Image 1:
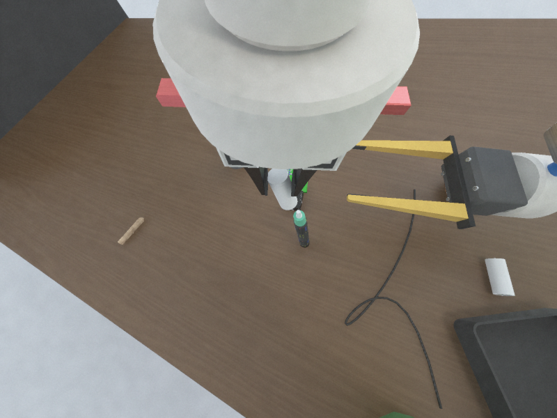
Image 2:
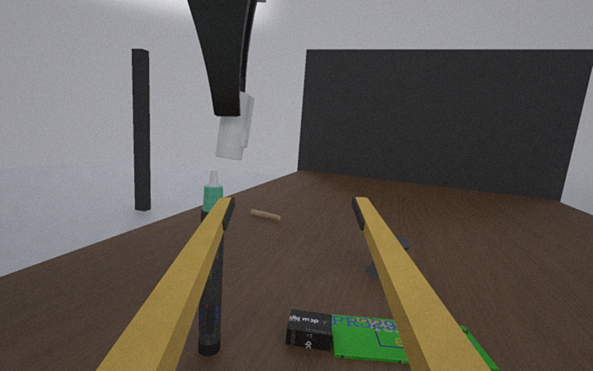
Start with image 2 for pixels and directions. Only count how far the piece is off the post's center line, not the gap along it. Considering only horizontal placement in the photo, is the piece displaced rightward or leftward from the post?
It's displaced rightward.
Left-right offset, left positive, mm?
-9.3 mm
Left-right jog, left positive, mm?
9.3 mm
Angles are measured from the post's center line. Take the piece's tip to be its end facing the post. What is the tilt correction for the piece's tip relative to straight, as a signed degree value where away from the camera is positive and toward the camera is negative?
+4°
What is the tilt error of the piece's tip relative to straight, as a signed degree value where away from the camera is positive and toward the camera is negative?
-4°
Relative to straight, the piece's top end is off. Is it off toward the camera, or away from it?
away
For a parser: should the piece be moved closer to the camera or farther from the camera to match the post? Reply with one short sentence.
It should be moved closer to the camera.
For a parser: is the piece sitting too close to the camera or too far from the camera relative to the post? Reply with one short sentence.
It is too far from the camera.
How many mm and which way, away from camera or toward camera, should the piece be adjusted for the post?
7.8 mm toward the camera.
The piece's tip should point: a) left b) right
b
